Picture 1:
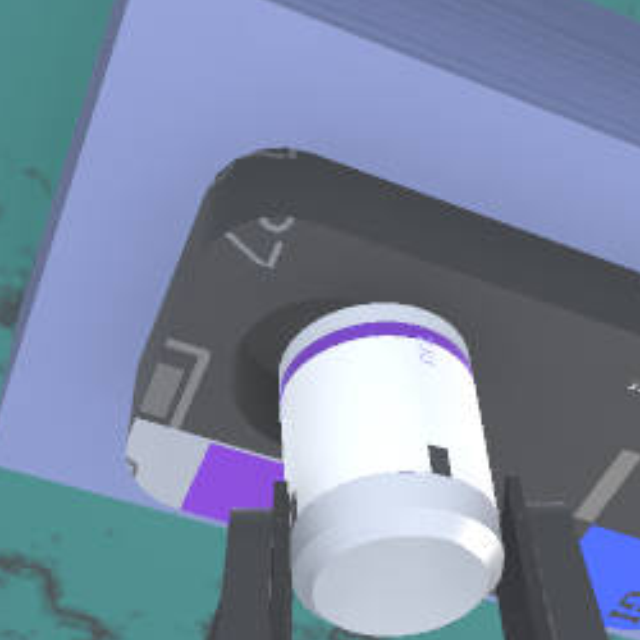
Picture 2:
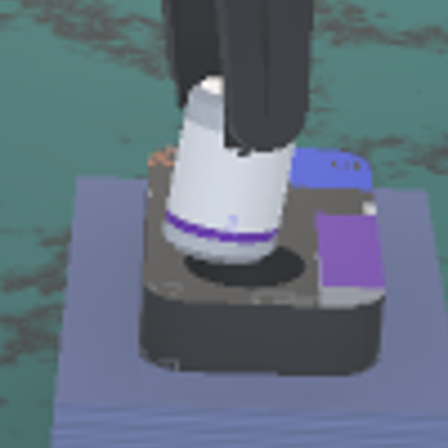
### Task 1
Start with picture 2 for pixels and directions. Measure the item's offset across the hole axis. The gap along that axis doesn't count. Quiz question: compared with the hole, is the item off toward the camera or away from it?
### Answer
Away from it
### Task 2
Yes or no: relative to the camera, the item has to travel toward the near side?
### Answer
Yes
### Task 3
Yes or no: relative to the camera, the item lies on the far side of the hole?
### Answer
Yes
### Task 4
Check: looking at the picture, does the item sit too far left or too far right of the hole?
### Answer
Too far left
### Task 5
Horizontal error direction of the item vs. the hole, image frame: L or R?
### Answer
L
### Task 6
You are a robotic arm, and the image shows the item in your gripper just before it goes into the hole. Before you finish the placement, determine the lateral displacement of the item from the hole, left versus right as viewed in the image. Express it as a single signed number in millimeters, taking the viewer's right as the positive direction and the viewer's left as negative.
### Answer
-5.9 mm
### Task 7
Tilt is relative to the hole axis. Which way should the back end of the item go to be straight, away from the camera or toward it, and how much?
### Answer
Toward the camera, 6 degrees.
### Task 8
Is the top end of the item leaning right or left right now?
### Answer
Right
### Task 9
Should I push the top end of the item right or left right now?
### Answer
Left
